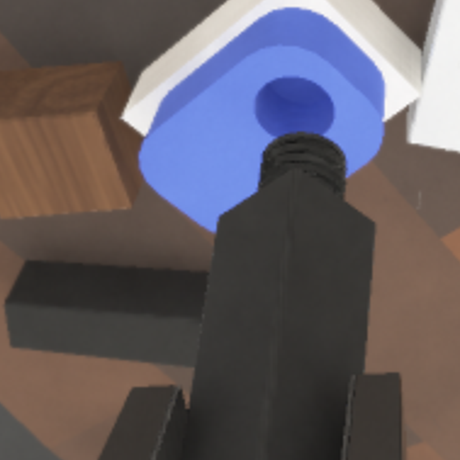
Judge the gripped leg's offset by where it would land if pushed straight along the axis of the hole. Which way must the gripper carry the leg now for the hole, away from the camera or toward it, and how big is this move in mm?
Away from the camera, 3.8 mm.

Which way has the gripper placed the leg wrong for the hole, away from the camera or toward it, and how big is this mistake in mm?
Toward the camera, 3.8 mm.

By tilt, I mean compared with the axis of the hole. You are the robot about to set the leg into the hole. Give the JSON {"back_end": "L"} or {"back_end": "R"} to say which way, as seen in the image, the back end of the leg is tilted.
{"back_end": "R"}

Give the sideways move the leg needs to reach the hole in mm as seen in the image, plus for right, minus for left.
-3.8 mm

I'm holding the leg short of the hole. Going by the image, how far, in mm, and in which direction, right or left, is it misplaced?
3.8 mm, right

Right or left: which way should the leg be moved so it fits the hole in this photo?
left

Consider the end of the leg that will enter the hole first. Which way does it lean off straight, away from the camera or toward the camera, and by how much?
Toward the camera, 9°

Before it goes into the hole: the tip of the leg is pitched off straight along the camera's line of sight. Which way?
Toward the lens

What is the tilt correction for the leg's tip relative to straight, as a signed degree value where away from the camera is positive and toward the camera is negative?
+9°
